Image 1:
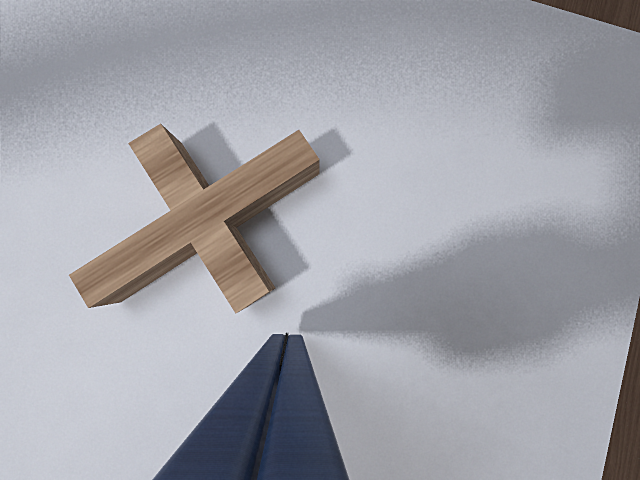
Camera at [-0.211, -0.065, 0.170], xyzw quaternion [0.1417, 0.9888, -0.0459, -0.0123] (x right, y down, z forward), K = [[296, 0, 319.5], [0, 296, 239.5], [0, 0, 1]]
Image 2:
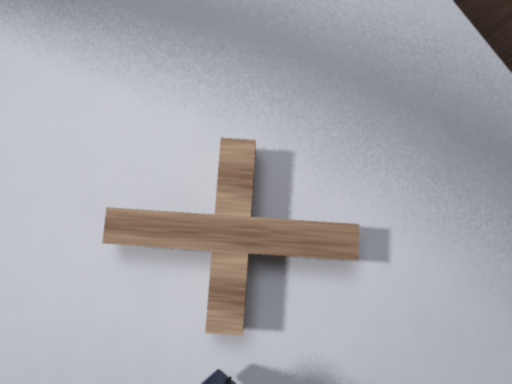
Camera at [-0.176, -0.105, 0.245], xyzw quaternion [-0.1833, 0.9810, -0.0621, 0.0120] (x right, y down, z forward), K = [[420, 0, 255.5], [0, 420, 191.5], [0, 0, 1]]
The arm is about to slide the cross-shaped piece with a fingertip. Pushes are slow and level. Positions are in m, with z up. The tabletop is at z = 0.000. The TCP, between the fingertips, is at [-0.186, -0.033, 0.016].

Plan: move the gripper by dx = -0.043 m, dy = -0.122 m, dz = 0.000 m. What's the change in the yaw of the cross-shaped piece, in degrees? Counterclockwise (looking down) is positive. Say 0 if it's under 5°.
22

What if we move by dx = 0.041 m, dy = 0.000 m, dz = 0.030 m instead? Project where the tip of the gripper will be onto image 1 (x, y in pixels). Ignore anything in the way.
[182, 390]

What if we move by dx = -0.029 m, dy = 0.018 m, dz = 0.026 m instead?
[359, 379]

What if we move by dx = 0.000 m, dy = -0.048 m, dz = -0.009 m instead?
[265, 252]

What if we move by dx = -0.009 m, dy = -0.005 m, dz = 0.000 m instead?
[302, 326]

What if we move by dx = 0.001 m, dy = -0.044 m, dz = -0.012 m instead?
[266, 260]
